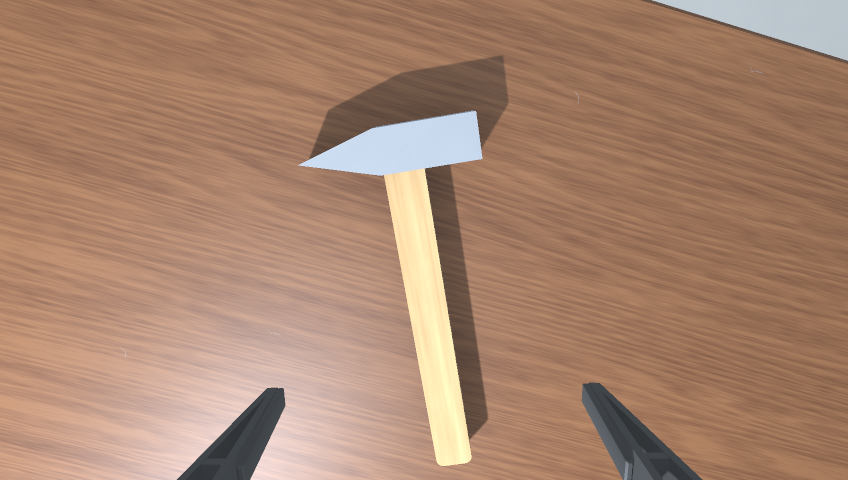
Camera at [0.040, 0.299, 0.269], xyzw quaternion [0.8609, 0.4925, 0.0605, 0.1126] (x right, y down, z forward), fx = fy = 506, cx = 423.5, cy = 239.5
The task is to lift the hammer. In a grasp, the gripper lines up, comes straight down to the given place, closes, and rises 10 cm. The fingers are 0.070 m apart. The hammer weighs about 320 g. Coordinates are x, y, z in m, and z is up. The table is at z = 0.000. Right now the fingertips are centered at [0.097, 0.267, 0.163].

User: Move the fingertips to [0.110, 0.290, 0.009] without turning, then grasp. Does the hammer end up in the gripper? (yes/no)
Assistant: no

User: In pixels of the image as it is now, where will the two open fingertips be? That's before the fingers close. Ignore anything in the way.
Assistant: [413, 233] and [545, 231]

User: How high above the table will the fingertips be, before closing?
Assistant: 0.009 m
